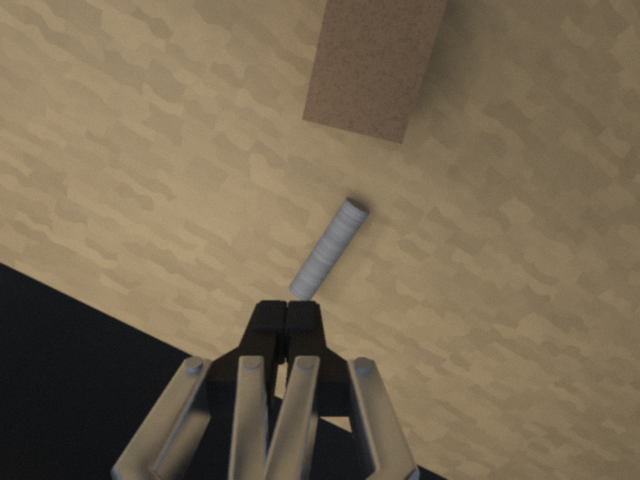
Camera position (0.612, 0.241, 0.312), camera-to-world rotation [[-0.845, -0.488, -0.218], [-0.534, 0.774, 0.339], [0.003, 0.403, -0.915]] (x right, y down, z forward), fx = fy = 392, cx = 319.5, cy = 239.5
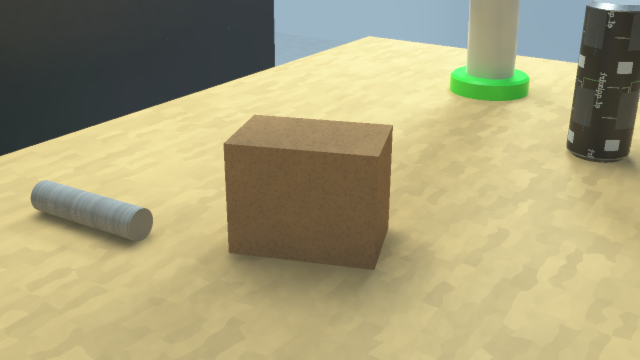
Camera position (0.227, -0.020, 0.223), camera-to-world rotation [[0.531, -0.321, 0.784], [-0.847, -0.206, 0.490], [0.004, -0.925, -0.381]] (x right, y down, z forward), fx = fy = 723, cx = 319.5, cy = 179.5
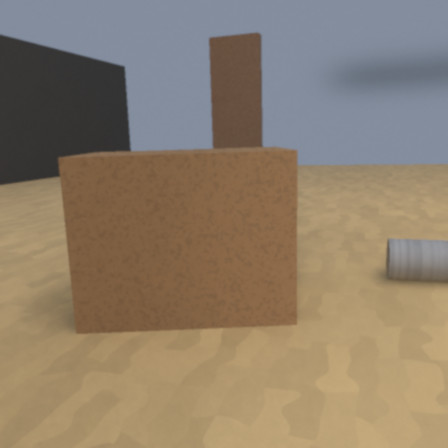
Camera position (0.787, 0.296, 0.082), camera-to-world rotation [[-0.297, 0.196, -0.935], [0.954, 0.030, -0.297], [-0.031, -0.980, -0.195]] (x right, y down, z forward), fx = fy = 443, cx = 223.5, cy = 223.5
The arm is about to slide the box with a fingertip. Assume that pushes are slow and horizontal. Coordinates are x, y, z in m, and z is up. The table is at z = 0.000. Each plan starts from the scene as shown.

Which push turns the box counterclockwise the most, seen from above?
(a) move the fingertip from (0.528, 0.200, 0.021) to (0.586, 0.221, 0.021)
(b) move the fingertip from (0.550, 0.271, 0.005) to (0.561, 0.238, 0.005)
(b)

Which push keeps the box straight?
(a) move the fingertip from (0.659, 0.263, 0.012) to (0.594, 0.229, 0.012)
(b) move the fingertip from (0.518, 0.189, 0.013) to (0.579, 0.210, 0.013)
(b)
